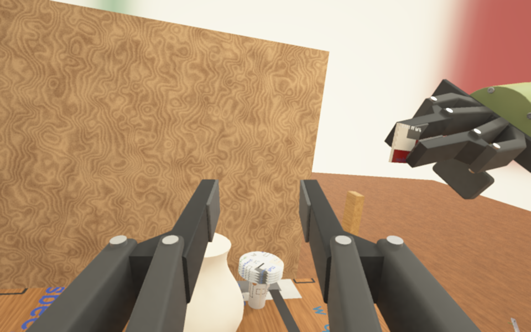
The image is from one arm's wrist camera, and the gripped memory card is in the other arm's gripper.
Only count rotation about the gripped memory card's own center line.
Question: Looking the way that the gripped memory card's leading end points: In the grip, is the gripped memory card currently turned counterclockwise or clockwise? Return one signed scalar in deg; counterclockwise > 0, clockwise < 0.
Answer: -32

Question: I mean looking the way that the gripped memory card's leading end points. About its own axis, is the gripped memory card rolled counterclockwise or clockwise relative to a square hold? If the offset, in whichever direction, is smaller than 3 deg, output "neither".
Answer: clockwise

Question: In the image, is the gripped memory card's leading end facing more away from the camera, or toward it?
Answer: toward

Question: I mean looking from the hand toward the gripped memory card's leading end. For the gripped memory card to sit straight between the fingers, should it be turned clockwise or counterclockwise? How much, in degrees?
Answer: counterclockwise, 32 deg
